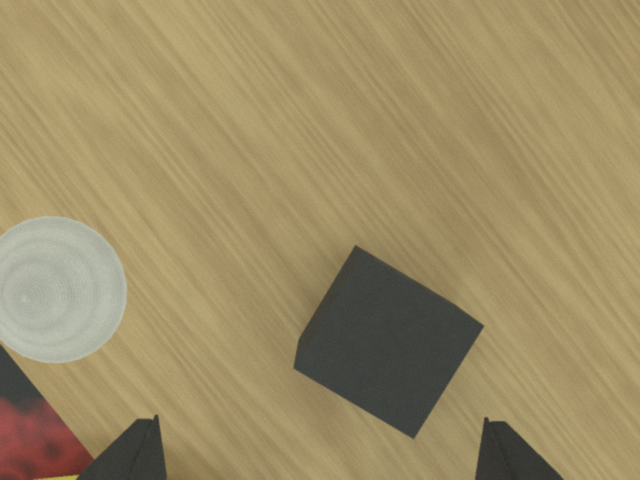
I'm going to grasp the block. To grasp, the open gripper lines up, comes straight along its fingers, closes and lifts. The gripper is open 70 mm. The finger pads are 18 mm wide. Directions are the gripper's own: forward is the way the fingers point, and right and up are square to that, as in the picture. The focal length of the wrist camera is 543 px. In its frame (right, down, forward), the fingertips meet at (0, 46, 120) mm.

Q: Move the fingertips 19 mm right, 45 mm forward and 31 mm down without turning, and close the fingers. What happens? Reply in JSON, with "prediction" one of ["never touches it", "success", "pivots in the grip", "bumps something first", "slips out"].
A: {"prediction": "slips out"}

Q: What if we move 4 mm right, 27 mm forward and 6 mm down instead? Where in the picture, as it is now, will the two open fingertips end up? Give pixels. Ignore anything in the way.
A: (207, 388) and (465, 390)

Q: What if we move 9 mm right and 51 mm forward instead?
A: (235, 321) and (463, 323)

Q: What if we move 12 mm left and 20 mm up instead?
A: (93, 372) and (433, 374)
